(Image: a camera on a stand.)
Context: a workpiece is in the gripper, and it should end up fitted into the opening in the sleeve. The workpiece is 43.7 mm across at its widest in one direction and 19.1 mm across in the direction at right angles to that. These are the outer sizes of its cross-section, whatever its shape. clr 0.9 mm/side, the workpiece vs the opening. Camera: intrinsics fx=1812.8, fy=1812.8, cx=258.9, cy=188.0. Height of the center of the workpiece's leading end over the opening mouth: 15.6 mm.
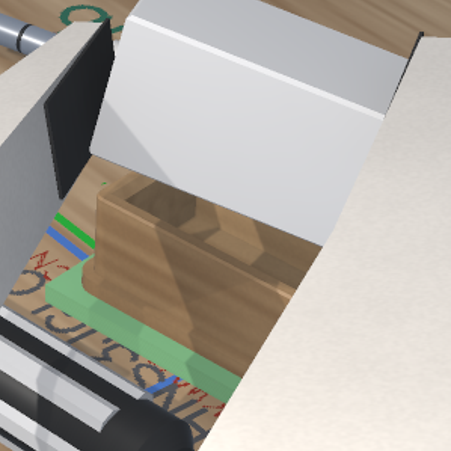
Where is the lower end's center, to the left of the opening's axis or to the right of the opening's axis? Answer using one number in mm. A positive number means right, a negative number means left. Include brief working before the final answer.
Lower end at [235, 176], opening at [267, 221]
Gap along the axis ≈ 15.6 mm
Pushed straight in, it lands at [228, 256]
Its miss has a component of 35.1 px left
Scale that way ≈ 6.07 px/mm
Offset = 35.1 / 6.07 = 5.8 mm
Answer: -5.8
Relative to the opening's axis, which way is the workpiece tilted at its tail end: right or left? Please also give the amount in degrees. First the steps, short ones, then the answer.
Lower end at [235, 176]
20 mm back along its center line: [271, 73]
If it were straight, that would be at [245, 66]
The difference has a component of 25.8 px right
At about 6.61 px/mm, that's 25.8 / 6.61 = 3.9 mm
Its tail end leans asin(3.9 / 20) = 11° that way, so its lower end points left
Answer: 11 degrees right
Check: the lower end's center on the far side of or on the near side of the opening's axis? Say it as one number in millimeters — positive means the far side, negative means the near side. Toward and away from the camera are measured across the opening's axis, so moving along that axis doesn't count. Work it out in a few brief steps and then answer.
Lower end at [235, 176], opening at [267, 221]
Gap along the axis ≈ 15.6 mm
Pushed straight in, it lands at [228, 256]
Its miss has a component of 38.9 px to the near side
Scale that way ≈ 3.5 px/mm
Offset = 38.9 / 3.5 = 11.1 mm
Answer: -11.1
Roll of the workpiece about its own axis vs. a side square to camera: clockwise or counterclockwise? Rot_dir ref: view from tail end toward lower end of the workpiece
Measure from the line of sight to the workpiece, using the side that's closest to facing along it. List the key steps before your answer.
Across its lower end, its midline runs from [111, 126] to [361, 226]
Square to the camera, that would run from [108, 132] to [363, 220]
So it's rolled about 5° clockwise
Answer: clockwise
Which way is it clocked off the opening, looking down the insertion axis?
Counterclockwise
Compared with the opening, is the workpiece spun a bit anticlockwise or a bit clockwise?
anticlockwise
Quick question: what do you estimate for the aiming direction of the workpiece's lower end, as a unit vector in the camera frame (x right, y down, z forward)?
[-0.27, 0.78, 0.57]
